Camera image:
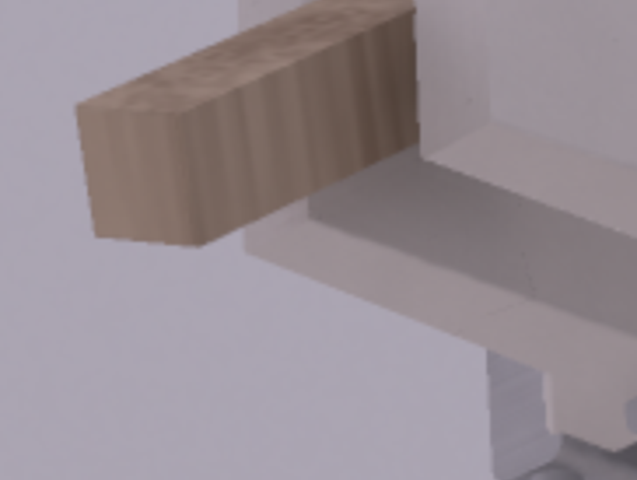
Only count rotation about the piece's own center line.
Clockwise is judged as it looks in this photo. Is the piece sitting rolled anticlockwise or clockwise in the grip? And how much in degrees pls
Clockwise, 26 deg
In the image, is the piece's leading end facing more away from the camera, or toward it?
Toward
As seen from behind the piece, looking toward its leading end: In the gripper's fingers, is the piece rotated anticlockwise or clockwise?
Anticlockwise
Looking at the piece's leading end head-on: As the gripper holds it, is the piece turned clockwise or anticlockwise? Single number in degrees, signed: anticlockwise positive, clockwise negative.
-26
